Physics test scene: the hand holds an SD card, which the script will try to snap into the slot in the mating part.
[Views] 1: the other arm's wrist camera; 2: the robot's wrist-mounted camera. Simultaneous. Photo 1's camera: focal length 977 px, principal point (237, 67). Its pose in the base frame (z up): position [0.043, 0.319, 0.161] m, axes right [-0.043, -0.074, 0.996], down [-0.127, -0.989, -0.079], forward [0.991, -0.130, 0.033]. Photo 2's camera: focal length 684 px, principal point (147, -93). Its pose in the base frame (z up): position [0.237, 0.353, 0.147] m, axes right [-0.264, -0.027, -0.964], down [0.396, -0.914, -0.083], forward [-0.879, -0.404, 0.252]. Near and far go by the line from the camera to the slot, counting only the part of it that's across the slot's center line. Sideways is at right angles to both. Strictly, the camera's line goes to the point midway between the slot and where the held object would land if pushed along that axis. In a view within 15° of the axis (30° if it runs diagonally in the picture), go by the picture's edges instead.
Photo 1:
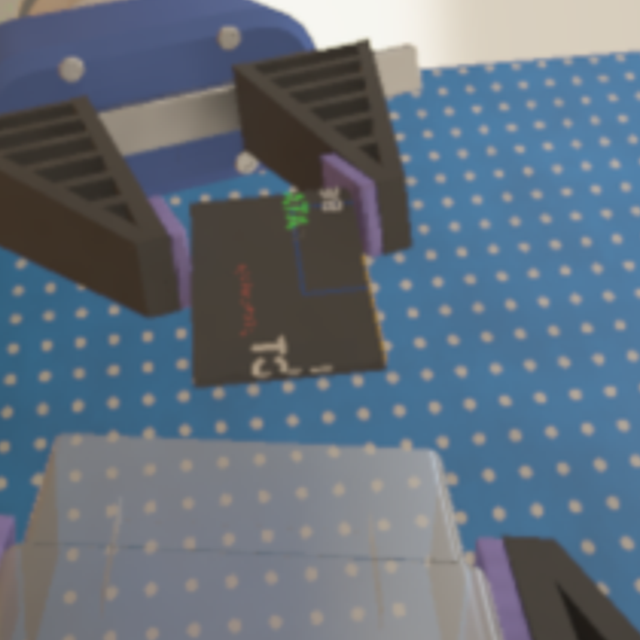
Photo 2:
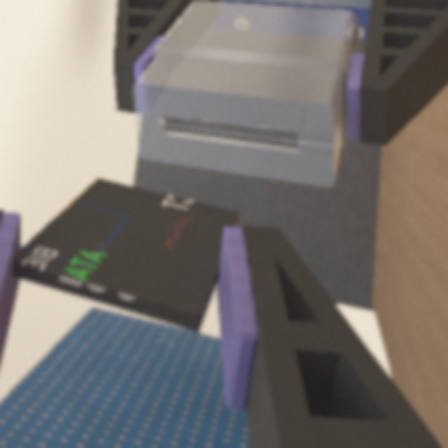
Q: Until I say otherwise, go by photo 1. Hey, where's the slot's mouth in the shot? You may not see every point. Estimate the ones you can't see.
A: (244, 508)

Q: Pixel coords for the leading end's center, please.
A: (290, 375)

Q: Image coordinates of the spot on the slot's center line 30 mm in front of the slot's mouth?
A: (250, 338)

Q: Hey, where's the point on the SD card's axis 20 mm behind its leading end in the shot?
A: (276, 257)

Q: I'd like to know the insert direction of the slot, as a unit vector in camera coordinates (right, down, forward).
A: [-0.03, 0.31, -0.95]

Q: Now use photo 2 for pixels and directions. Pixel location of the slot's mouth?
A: (229, 133)

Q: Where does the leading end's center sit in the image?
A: (166, 200)

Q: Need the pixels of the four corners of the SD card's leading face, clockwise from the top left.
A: (97, 176), (240, 211), (239, 225), (95, 189)

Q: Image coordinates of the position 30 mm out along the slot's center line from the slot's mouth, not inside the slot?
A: (181, 238)

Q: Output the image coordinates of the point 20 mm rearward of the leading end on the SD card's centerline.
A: (130, 251)

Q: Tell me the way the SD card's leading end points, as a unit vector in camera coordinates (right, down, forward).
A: [0.27, 0.07, 0.96]

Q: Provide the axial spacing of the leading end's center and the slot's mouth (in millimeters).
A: 22.3

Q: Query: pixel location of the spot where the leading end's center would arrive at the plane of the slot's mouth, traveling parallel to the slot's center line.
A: (204, 129)

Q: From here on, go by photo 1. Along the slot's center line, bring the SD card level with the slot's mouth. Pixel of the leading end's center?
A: (294, 510)

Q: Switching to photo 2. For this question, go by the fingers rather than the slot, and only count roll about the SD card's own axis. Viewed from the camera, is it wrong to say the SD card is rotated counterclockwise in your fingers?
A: Yes

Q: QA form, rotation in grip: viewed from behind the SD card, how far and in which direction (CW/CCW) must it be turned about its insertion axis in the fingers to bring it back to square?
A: 4° CCW

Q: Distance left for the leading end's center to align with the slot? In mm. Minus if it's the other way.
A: -4.6

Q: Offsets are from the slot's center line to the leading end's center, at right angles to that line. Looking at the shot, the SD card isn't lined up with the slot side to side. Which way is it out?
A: Left

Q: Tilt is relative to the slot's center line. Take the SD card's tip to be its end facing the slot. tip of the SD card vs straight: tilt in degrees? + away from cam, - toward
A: +17°

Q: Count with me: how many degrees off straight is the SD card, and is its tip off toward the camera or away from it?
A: 17 degrees, away from the camera.

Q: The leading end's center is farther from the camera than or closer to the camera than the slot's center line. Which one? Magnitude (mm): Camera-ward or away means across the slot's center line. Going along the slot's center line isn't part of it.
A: 2.0 mm farther

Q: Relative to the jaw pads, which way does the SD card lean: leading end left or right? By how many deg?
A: 16 deg right

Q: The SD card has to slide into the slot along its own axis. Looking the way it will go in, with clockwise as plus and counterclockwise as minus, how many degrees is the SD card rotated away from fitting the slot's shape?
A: +7°

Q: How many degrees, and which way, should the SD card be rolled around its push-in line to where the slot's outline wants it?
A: 7° counterclockwise.

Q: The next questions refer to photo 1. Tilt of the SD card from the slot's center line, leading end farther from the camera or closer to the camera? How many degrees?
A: 17 deg farther
